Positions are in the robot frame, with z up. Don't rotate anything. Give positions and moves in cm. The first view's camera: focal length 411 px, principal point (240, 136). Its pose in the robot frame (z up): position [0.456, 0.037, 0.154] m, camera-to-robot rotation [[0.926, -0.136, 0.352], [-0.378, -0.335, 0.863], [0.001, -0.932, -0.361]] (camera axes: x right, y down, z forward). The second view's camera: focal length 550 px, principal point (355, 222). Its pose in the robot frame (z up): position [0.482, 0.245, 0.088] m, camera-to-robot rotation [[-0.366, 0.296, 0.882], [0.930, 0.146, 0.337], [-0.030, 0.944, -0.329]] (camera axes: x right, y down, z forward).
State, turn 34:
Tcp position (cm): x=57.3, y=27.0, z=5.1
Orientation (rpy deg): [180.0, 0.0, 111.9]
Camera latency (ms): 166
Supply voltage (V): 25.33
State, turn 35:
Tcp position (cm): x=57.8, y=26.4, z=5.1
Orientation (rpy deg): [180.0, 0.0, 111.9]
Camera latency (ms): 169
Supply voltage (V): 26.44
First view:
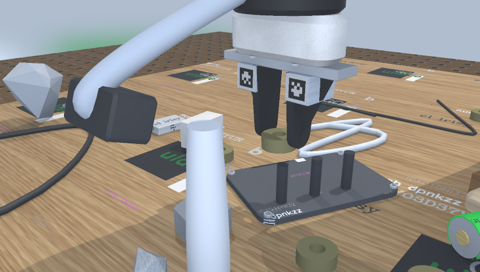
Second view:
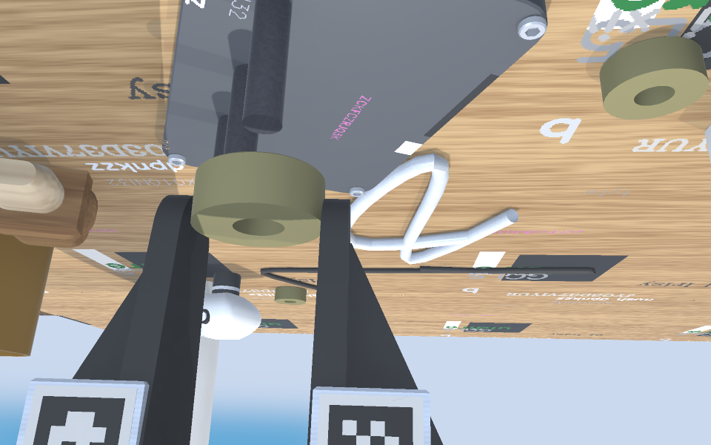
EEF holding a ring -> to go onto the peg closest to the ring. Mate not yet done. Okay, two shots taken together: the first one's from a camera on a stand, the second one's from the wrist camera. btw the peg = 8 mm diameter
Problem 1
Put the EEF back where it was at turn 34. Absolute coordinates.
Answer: x=57.3, y=27.0, z=5.1
